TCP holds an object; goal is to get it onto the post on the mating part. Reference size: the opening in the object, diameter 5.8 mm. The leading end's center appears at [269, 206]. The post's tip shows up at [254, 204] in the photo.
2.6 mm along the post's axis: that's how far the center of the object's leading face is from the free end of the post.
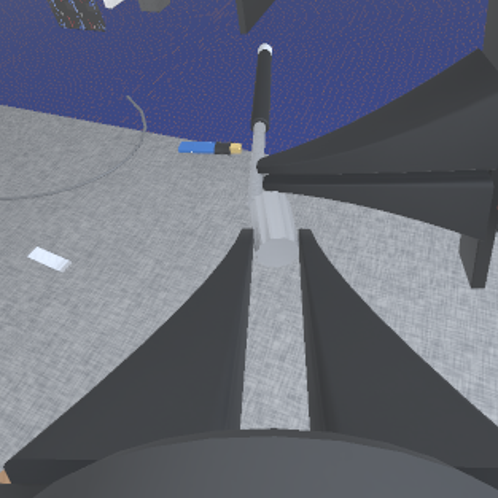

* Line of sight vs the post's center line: 41 deg
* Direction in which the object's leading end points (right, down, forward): [-0.11, -0.65, 0.75]
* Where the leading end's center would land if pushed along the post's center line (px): [269, 201]

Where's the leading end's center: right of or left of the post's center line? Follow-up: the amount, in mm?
Right, 6 mm

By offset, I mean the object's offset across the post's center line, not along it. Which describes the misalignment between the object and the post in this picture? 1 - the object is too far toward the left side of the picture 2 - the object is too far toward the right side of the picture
2

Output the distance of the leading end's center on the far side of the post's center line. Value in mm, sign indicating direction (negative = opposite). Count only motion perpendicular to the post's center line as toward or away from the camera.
-2

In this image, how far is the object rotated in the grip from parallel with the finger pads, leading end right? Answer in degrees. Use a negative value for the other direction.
-8

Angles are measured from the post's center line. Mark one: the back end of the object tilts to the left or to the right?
right

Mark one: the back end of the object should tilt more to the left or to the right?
left
